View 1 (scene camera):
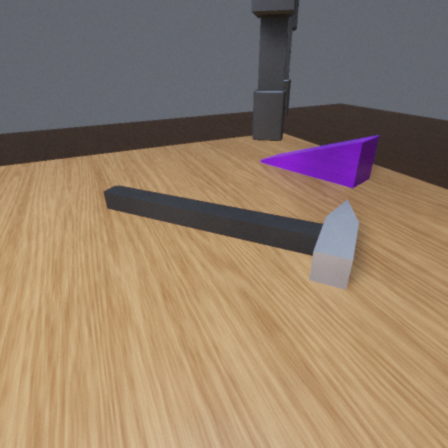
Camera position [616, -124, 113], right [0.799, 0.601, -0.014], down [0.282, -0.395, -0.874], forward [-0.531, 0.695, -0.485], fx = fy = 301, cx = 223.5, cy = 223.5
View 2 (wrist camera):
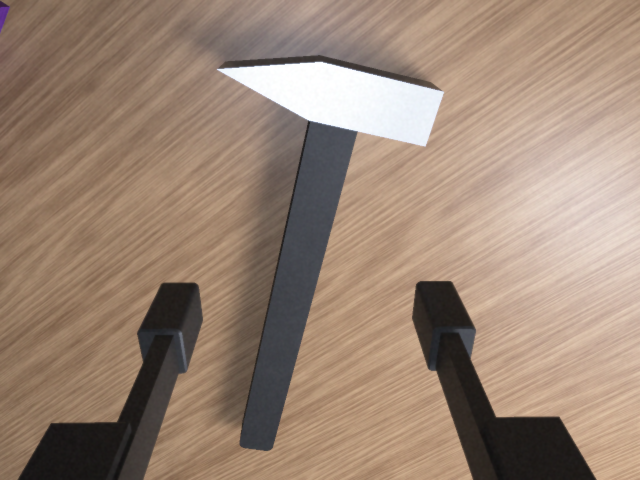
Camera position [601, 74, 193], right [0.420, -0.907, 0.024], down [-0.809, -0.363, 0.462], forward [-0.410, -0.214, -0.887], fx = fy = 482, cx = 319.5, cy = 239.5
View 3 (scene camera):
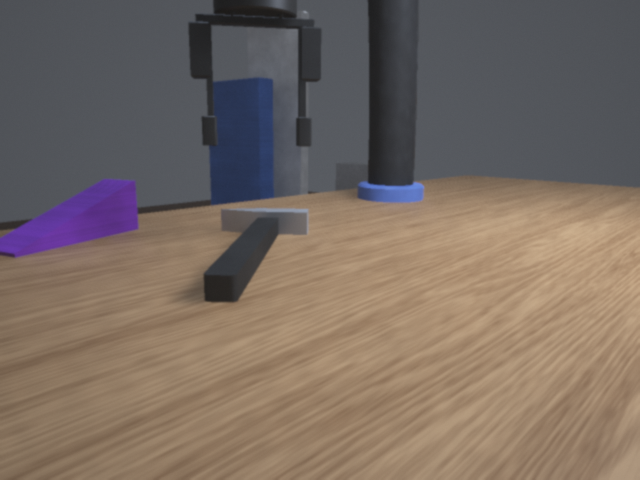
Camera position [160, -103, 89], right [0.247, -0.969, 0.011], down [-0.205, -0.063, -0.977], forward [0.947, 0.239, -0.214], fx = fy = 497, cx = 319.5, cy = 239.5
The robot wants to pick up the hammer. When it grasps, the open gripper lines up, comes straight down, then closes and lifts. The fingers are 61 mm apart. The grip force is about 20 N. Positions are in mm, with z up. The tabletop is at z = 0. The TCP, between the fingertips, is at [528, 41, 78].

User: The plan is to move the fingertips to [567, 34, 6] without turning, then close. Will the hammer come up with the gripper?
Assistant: Yes.

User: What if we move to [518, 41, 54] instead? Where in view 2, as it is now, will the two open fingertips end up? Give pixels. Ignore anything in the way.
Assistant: [205, 283] and [384, 282]

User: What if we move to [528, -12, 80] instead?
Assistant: [366, 364] and [563, 362]
